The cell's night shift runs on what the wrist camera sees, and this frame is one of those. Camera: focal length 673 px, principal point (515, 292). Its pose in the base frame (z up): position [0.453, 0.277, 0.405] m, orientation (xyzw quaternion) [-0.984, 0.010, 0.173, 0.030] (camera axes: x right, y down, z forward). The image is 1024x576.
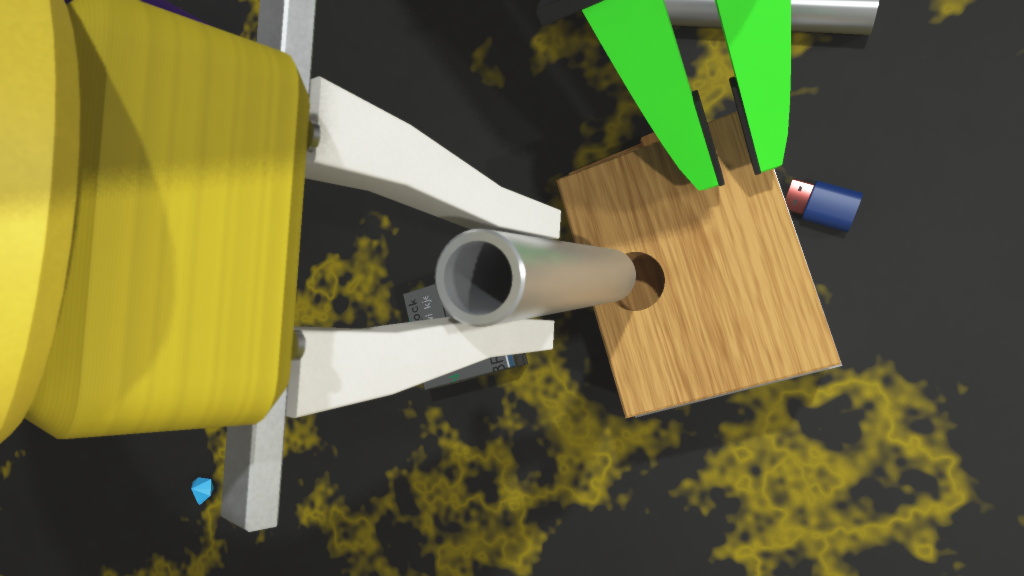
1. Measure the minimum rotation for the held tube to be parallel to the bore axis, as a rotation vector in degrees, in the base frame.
[-5, 1, 0]
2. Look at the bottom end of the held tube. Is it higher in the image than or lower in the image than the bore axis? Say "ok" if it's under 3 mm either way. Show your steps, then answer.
Tip at (609, 275), bore at (634, 281)
Gap along the axis ≈ 27.4 mm
Pushed straight in, it lands at (622, 280)
Its miss has a component of 0.8 px toward the top of the picture
Scale that way ≈ 2.39 px/mm
Offset = 0.8 / 2.39 = 0.3 mm
Final answer: ok
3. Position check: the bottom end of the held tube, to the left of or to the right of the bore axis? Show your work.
Tip at (609, 275), bore at (634, 281)
Gap along the axis ≈ 27.4 mm
Pushed straight in, it lands at (622, 280)
Its miss has a component of 11.8 px to the left
Scale that way ≈ 2.39 px/mm
Offset = 11.8 / 2.39 = 4.9 mm
Final answer: Left
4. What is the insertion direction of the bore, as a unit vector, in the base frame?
[0.00, 0.00, -1.00]
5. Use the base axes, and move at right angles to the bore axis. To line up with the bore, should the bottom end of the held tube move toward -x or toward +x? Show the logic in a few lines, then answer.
Move to the right ≈ 4.9 mm, along [1.00, -0.01, 0.00]
Move toward the bottom of the picture ≈ 0.3 mm, along [-0.01, -1.00, 0.00]
x: 4.9 × 1.0 + 0.3 × -0.01 = 4.9 mm
Final answer: +x
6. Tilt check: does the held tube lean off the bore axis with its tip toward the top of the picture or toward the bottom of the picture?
Up
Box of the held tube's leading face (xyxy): [583, 248, 635, 302]
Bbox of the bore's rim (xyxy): [605, 251, 664, 310]
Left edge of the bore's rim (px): (605, 282)
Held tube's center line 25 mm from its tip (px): (593, 275)
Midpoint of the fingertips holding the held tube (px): (540, 279)
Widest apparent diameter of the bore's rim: 60 px
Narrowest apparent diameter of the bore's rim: 58 px
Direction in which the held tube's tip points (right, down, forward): [0.35, -0.03, 0.94]
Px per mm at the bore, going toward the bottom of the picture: 2.4
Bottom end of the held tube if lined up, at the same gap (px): (622, 276)
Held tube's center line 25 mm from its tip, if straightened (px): (594, 269)
